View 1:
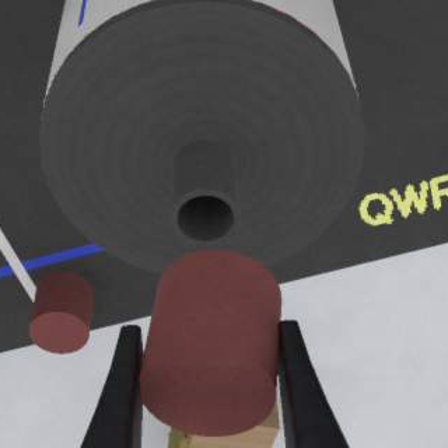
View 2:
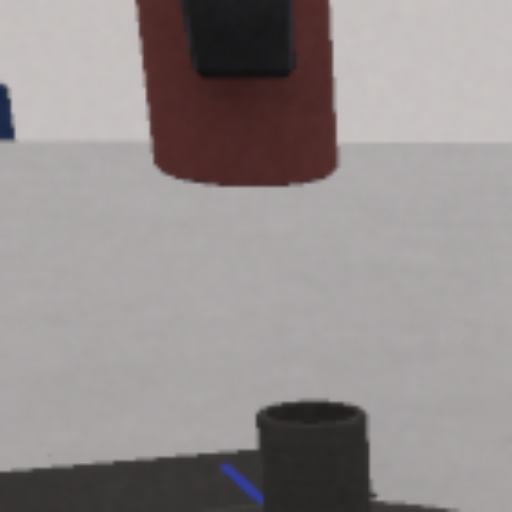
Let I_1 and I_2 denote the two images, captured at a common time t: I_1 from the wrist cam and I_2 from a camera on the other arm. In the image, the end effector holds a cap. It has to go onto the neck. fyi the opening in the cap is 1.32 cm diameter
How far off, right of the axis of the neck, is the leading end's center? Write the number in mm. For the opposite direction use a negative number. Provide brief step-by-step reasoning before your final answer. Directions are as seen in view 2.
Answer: Leading end at (247, 166), neck at (311, 412)
Gap along the axis ≈ 24.2 mm
Pushed straight on, it lands at (265, 409)
Its miss has a component of 45.6 px left
Scale that way ≈ 9.68 px/mm
Offset = 45.6 / 9.68 = 4.7 mm
Answer: -4.7
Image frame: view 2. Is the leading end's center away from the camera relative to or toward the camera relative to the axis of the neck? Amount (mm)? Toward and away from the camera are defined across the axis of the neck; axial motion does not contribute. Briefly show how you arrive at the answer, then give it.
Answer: View 2: leading end at (247, 166), neck at (311, 412)
View 1: leading end at (219, 296), neck at (205, 218)
Let g be the gap along the axis, d the offset away from view 2's camera, and s the offset to the right in view 2
s ≈ -4.7 mm
In view 2 it looks 23.9 mm out along the axis: 0.97 g + 0.23 d = 23.9
In view 1 it looks 1.7 mm across the axis (right is positive): 1.0 d + 0.01 s = 1.7
Solving: g = 24.2 mm, d = 1.7 mm
Answer: away, 1.7 mm
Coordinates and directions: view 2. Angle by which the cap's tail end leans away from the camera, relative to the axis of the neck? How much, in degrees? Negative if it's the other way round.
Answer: -7
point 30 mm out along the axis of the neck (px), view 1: (209, 349)
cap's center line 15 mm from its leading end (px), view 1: (209, 373)
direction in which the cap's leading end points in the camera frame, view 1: [0.07, -0.69, 0.72]
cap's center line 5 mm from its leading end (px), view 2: (242, 112)
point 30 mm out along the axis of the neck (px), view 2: (292, 105)
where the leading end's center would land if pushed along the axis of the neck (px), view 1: (215, 195)
